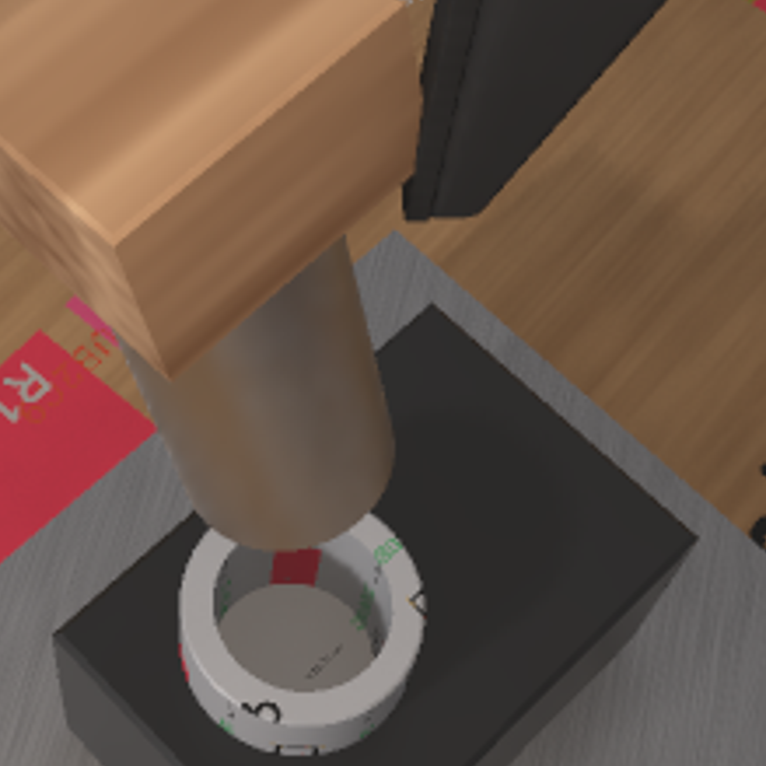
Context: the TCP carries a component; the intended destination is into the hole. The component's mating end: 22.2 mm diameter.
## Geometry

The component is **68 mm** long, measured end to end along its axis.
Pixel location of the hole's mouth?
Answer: (302, 603)
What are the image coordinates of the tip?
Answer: (286, 452)
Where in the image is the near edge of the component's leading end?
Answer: (269, 551)
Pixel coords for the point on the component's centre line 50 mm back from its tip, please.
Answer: (186, 164)
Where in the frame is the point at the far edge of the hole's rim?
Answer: (315, 520)
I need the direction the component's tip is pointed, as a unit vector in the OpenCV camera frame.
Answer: [0.21, 0.56, 0.80]
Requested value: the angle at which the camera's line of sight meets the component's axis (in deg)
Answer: 29°
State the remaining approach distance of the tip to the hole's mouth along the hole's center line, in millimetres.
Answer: 48 mm
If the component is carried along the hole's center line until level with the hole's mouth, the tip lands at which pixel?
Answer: (265, 608)
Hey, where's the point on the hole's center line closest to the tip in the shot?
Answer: (331, 446)
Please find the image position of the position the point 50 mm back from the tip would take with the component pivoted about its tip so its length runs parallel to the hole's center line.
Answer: (321, 197)
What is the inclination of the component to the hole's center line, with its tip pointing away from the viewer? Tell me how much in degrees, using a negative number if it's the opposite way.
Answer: -2
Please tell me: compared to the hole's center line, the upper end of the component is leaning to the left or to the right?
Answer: left
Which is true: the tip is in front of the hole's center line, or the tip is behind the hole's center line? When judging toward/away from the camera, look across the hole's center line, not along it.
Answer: in front
